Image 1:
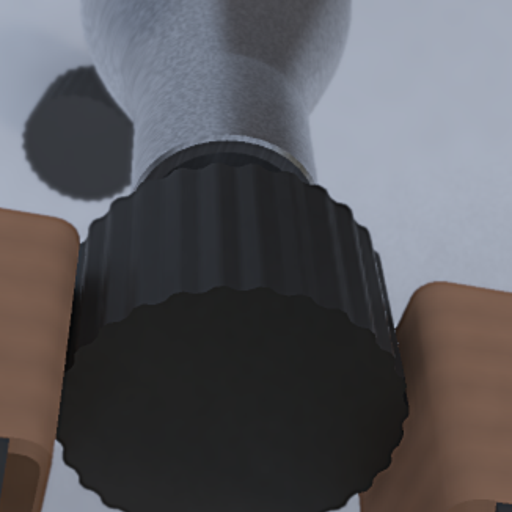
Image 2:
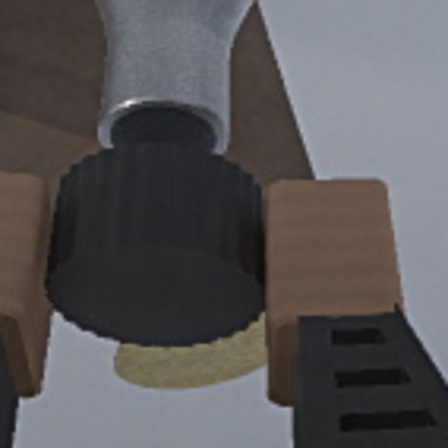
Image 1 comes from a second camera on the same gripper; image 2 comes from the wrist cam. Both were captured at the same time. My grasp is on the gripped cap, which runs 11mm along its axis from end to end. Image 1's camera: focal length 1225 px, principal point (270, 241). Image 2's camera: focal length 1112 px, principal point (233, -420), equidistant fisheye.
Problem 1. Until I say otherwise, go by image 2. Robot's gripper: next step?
It's lined up and straight, so push it straight on.
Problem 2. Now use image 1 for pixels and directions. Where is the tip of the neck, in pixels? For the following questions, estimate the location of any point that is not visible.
(225, 218)
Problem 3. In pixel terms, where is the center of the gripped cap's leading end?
(226, 293)
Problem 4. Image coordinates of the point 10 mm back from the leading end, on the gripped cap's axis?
(231, 406)
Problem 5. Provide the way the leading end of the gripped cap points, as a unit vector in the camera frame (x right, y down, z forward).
[-0.05, -0.61, 0.79]
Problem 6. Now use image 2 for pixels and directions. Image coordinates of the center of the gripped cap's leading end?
(161, 202)
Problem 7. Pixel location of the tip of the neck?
(163, 138)
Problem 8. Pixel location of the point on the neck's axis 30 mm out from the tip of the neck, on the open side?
(148, 402)
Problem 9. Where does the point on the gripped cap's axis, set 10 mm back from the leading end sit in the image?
(156, 288)
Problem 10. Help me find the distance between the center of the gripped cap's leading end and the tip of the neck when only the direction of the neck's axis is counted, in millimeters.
8.1 mm
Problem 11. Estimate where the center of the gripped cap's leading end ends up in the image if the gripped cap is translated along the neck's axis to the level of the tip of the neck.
(164, 138)
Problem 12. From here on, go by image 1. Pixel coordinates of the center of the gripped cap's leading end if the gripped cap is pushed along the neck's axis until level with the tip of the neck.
(223, 218)
